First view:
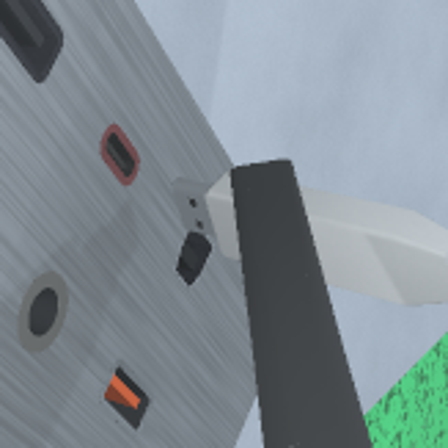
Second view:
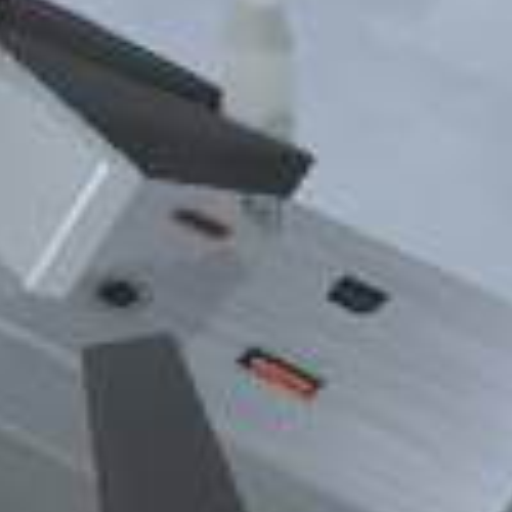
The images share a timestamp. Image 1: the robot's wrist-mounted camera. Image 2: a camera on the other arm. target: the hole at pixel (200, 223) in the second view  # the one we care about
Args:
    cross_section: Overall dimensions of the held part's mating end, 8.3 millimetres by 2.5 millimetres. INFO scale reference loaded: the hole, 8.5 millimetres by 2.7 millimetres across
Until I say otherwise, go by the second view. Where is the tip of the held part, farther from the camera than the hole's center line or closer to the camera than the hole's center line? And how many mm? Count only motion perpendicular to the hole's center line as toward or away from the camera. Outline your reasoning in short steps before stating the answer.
The second view: tip at [261, 223], hole at [200, 223]
The first view: tip at [182, 203], hole at [120, 155]
Let g be the gap along the axis, d the offset away from the second view's camera, and s the offset to the right in the second view
s ≈ 9.3 mm
In the second view it looks 1.3 mm out along the axis: 0.81 g + 0.59 d - 0.01 s = 1.3
In the first view it looks 4.5 mm across the axis (down is positive): -1.0 d - 0.02 s = 4.5
Solving: g = 5.1 mm, d = -4.7 mm
Answer: Closer, 4.7 mm
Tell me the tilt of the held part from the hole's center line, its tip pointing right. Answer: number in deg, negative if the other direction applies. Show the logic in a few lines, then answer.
Tip at [261, 223]
30 mm back along its center line: [257, 56]
If it were straight, that would be at [284, 58]
The difference has a component of 27.4 px left
At about 6.99 px/mm, that's 27.4 / 6.99 = 3.9 mm
Its rear end leans asin(3.9 / 30) = 7° that way, so its tip points right
Answer: +7
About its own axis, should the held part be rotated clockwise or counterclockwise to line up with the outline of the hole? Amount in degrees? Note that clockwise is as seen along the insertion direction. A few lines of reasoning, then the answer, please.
Across its tip, its midline runs from [254, 226] to [267, 220]
Matched to the hole, that would run from [257, 227] to [265, 219]
So it's rolled about 21° clockwise
Answer: Counterclockwise, 21 deg
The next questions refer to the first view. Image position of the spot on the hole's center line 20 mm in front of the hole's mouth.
[256, 184]
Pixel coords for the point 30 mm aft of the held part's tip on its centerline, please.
[379, 251]
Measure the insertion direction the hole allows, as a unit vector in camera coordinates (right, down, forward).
[-0.81, -0.21, 0.55]
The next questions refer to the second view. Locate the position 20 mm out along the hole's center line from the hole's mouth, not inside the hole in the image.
[213, 118]
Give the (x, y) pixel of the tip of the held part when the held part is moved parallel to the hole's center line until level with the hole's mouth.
[257, 249]
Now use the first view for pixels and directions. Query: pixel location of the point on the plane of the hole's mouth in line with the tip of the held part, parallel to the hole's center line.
[149, 195]
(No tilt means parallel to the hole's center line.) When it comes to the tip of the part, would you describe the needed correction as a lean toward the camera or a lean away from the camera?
Toward
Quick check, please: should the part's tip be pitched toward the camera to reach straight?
Yes
